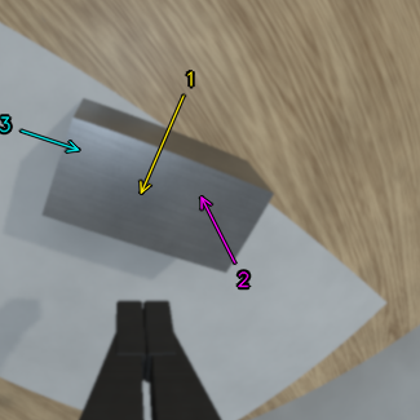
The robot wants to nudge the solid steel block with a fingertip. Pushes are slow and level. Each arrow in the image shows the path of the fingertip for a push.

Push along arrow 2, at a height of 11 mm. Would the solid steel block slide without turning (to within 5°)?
No.
